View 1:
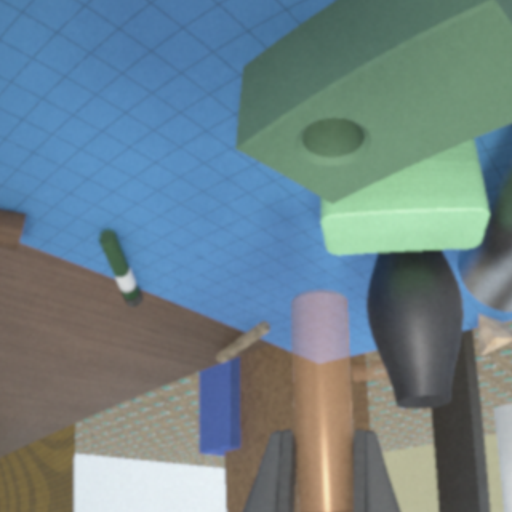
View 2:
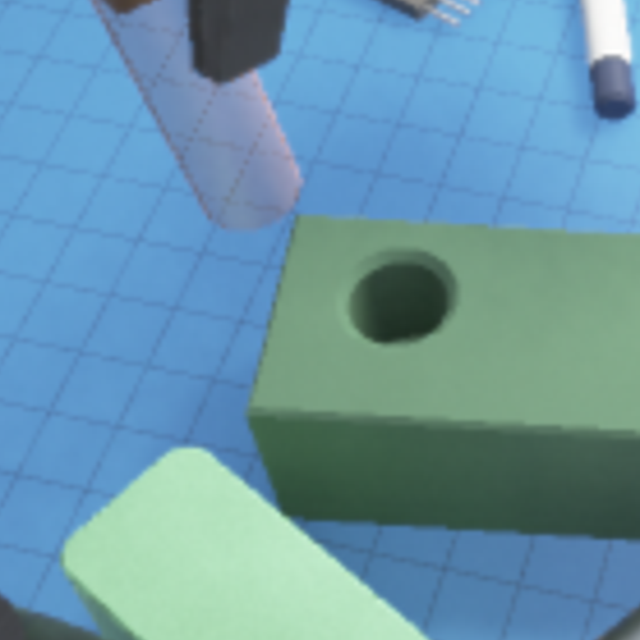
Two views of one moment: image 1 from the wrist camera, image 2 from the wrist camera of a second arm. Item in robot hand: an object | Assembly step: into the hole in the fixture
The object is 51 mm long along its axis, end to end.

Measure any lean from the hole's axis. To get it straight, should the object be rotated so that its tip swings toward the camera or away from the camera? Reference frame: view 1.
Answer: Away from the camera
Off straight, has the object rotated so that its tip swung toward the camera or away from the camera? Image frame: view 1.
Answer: Toward the camera
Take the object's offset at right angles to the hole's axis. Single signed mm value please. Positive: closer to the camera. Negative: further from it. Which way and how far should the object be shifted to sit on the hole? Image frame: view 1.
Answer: 15
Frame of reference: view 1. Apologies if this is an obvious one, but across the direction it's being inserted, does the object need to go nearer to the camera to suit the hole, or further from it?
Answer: nearer
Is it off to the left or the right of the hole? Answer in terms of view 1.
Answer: left
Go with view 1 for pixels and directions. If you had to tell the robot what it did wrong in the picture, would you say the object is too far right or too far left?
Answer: I'd say it's too far left.
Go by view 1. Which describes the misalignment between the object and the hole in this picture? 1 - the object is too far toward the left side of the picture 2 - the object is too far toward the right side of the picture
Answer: 1
